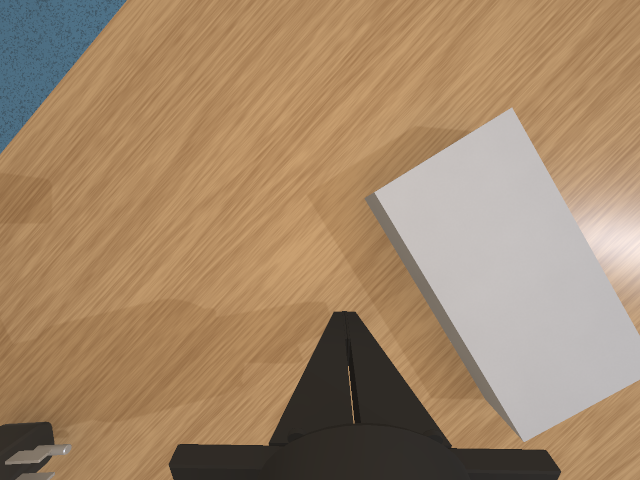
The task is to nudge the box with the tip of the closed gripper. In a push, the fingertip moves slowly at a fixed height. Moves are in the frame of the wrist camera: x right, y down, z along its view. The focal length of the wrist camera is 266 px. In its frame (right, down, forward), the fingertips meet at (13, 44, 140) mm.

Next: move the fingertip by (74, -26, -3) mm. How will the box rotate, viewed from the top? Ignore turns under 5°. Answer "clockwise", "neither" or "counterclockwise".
neither

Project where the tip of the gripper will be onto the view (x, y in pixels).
(488, 275)

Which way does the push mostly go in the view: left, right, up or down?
right

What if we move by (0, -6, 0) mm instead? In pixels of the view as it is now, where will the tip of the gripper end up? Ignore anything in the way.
(344, 312)

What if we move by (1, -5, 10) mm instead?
(343, 309)

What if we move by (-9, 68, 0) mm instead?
(327, 453)
